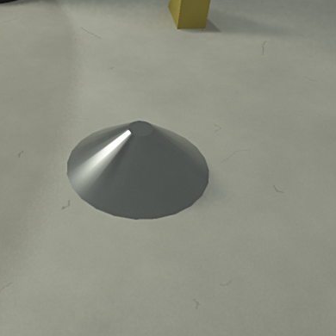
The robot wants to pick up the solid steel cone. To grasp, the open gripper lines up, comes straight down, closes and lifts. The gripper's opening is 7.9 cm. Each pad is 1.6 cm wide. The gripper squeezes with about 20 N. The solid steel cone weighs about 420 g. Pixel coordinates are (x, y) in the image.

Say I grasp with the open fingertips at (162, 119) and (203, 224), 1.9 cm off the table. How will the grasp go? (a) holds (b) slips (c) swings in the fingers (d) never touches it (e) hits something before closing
b
